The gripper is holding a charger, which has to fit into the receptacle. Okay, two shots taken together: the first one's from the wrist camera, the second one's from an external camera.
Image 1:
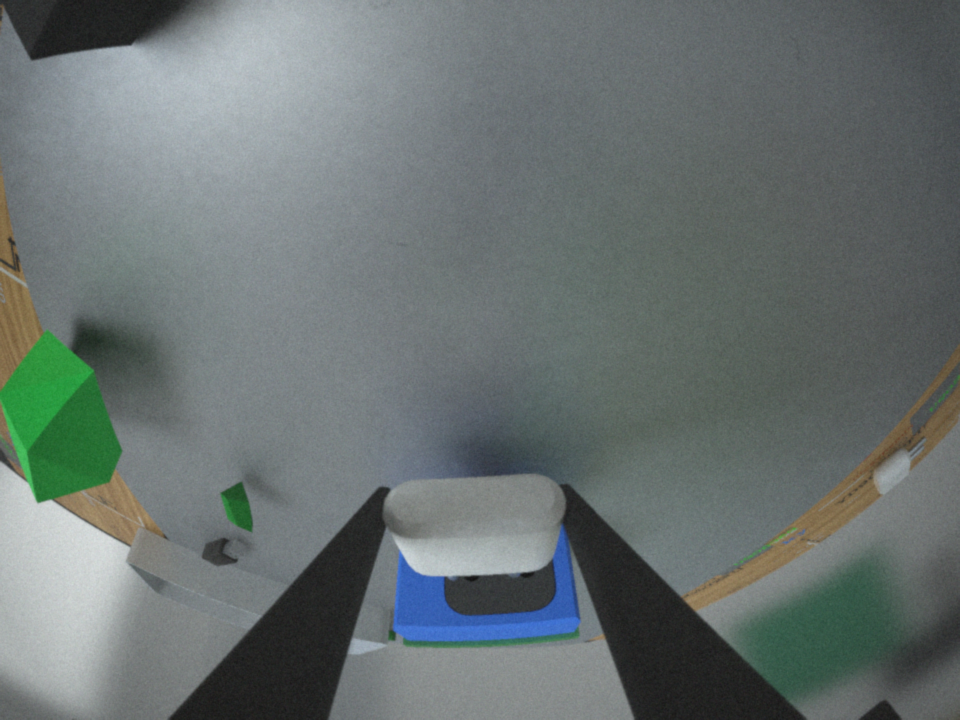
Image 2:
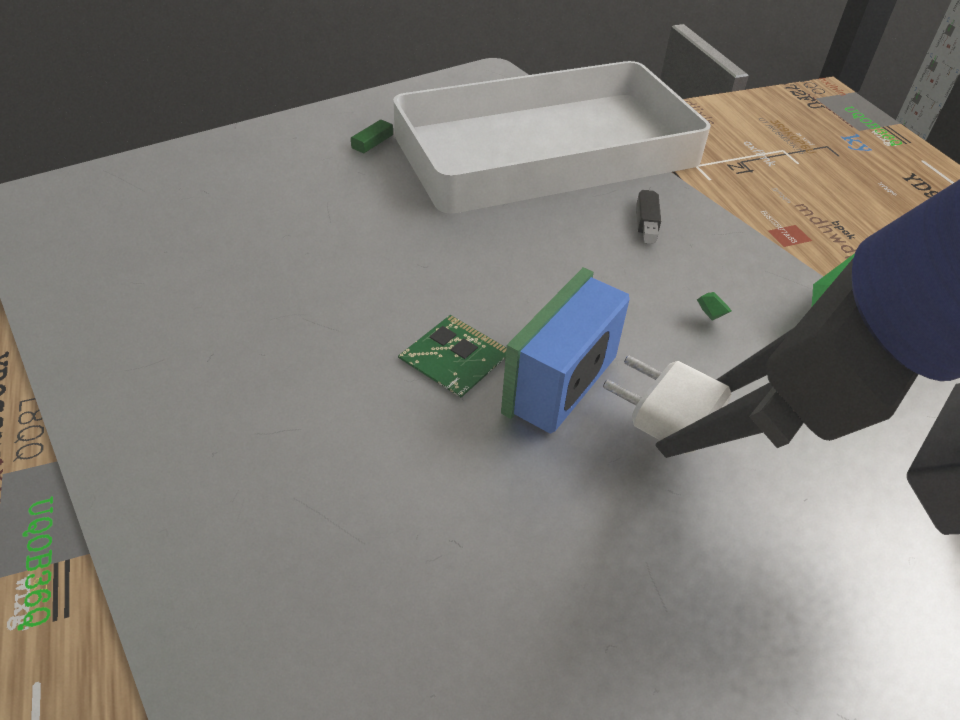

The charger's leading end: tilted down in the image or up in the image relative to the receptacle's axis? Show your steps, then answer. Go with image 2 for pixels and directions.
Leading end at (615, 371)
30 mm back along its center line: (675, 402)
If it were straight, that would be at (676, 401)
The difference has a component of 2.0 px down in the image
At about 2.31 px/mm, that's 2.0 / 2.31 = 0.9 mm
Its tail end leans asin(0.9 / 30) = 2° that way, so its leading end points up in the image
Final answer: Up
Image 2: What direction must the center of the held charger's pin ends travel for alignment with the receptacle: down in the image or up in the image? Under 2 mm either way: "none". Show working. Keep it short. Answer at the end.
Leading end at (615, 371), receptacle at (587, 371)
Gap along the axis ≈ 11.7 mm
Pushed straight in, it lands at (593, 359)
Its miss has a component of 12.9 px up in the image
Scale that way ≈ 2.2 px/mm
Offset = 12.9 / 2.2 = 5.9 mm
Final answer: Down
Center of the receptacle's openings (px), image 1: (499, 572)
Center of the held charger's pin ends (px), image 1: (484, 573)
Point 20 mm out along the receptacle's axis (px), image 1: (495, 552)
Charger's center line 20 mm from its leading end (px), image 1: (480, 549)
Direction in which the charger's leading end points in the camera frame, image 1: [0.06, 0.77, 0.63]
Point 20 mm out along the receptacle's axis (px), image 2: (626, 390)
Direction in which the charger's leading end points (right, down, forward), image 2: [-0.80, -0.46, 0.38]
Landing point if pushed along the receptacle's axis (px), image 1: (487, 584)
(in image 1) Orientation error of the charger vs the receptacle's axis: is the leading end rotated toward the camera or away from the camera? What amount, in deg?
0 degrees
